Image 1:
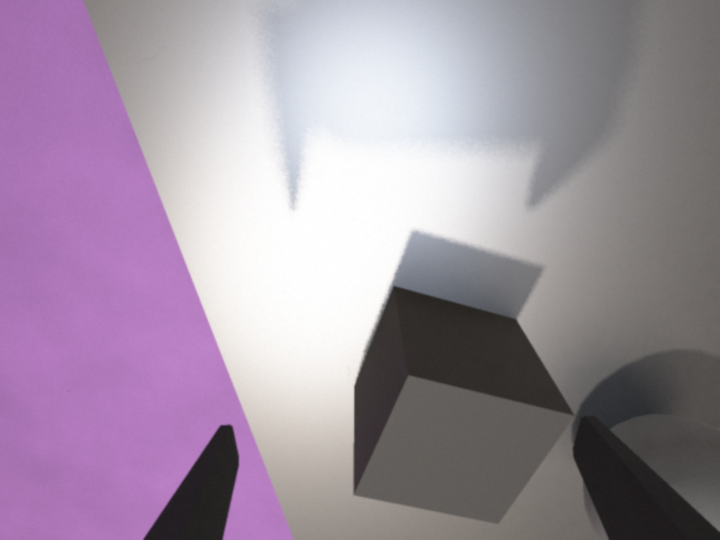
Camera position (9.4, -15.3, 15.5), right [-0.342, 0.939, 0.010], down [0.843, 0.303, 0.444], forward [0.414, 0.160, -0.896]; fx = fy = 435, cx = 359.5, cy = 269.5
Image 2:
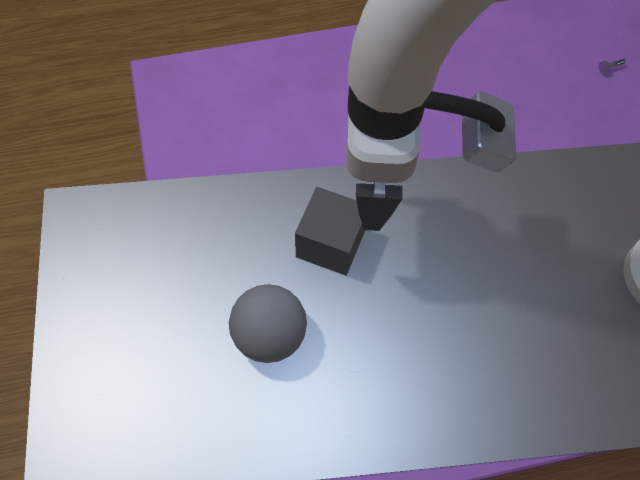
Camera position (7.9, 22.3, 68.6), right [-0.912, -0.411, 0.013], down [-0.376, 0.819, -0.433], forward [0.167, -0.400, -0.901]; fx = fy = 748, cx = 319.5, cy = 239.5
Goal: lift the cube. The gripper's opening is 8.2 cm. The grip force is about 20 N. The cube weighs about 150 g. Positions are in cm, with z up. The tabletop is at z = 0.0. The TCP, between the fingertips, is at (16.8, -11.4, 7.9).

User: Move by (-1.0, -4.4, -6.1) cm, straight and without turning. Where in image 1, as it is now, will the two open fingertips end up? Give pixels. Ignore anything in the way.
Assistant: (160, 249) and (400, 243)

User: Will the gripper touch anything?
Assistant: No

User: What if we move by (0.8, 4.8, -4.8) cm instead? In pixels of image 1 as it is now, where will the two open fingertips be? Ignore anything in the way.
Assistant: (393, 381) and (618, 376)

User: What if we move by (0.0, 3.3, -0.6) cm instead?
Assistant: (363, 453) and (672, 445)

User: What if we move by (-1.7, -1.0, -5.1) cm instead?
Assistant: (257, 274) and (509, 267)

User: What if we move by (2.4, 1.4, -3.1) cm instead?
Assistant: (285, 427) and (531, 421)

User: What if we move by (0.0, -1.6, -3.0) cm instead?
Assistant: (208, 349) and (485, 342)

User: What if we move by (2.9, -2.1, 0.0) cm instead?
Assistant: (133, 499) and (447, 491)

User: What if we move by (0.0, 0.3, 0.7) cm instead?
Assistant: (241, 469) and (602, 460)
